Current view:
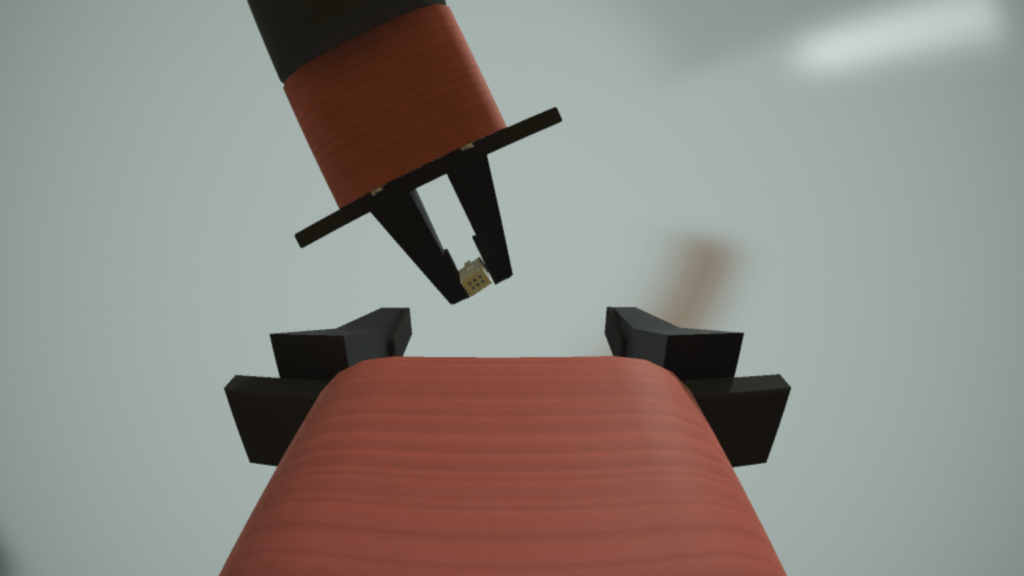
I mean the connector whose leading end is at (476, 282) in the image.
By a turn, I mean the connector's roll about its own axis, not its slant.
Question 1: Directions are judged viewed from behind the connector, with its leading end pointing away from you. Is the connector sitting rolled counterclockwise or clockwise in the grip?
clockwise
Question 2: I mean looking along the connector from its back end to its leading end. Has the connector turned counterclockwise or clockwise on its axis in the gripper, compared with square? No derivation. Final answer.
clockwise
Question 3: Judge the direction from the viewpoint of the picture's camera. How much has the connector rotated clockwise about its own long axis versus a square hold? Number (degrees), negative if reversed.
-8
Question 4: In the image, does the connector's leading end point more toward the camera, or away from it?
toward
